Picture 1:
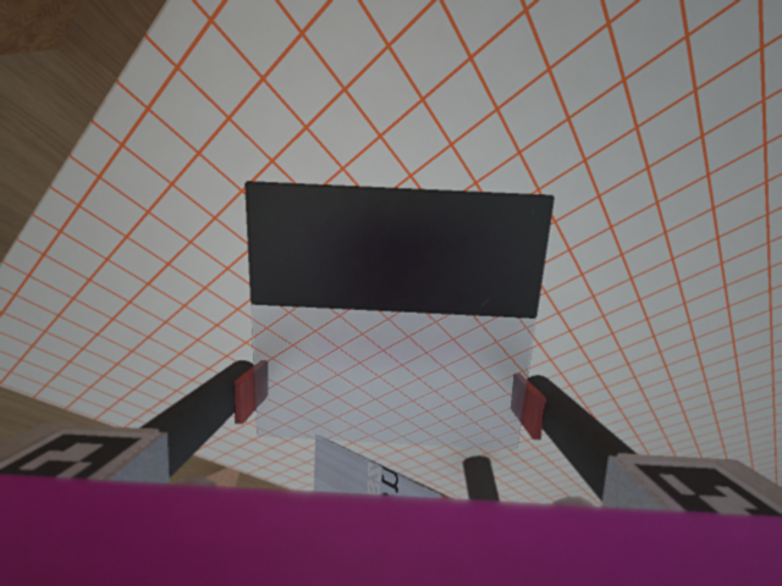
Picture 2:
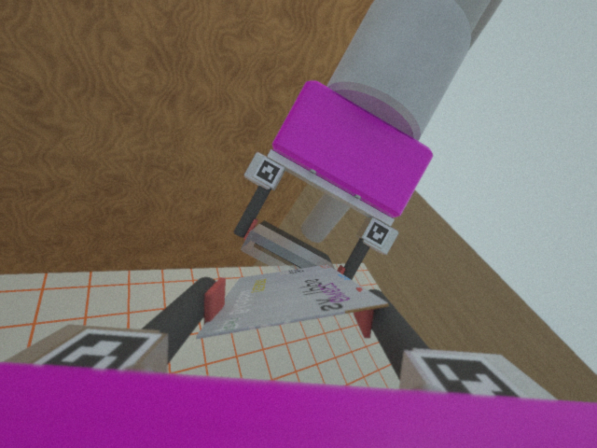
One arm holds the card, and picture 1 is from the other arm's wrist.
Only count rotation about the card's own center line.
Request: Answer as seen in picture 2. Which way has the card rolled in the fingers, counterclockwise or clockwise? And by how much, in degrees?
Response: Counterclockwise, 12 deg
